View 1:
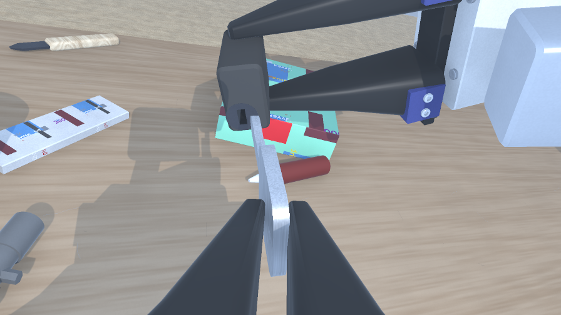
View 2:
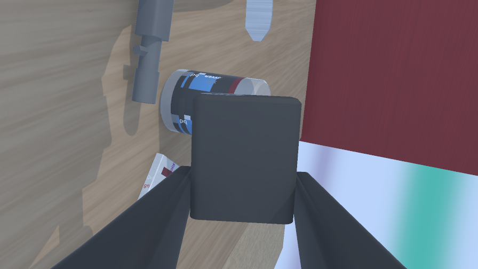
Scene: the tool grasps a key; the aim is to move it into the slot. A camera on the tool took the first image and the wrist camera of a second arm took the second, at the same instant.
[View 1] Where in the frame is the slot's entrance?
[242, 116]

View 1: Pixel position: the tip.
[254, 118]

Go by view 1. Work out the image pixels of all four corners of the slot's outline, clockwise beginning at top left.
[236, 109], [244, 109], [247, 123], [239, 124]

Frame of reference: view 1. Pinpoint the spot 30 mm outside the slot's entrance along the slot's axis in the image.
[238, 171]

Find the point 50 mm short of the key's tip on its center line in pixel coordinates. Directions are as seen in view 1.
[277, 236]

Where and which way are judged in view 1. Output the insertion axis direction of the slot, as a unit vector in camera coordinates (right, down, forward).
[-0.03, -0.66, 0.75]

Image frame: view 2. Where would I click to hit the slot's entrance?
[222, 94]

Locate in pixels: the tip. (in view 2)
[257, 41]

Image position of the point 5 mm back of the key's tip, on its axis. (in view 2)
[259, 20]

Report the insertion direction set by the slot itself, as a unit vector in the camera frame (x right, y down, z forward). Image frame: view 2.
[-0.04, 0.99, 0.16]

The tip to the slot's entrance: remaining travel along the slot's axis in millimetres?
13.9 mm

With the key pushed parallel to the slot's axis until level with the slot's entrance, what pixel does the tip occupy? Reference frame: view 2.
[254, 96]

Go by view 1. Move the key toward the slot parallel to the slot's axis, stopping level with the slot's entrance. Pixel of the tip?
[254, 95]

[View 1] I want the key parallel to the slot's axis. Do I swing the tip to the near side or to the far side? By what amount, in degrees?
near side, 2°

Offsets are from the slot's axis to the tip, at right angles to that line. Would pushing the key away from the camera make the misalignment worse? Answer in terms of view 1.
No

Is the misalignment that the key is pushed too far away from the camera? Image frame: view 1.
No

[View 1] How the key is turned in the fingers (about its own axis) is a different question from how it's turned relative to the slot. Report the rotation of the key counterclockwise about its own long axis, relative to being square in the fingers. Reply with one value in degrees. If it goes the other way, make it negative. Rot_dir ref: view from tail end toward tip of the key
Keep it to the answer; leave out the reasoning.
0

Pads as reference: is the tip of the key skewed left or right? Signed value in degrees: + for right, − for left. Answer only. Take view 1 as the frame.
-11

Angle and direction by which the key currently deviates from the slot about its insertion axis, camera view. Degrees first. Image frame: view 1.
8° clockwise

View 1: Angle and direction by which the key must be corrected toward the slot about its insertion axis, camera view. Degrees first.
8° counterclockwise

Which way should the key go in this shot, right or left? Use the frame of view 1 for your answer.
It should go left.

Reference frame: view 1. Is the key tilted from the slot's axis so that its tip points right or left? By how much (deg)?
left, 7°
